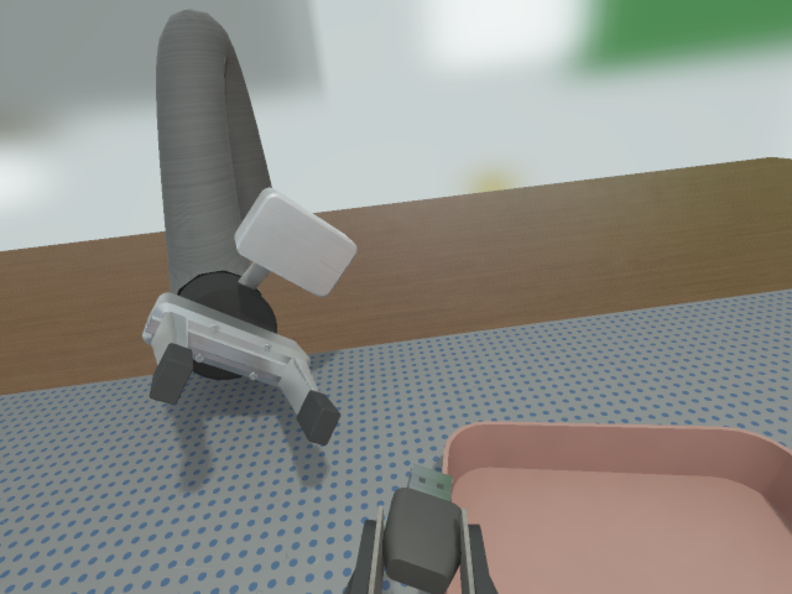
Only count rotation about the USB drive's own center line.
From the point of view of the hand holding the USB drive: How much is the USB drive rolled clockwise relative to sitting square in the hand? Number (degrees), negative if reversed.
+15
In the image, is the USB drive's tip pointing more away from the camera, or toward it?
away
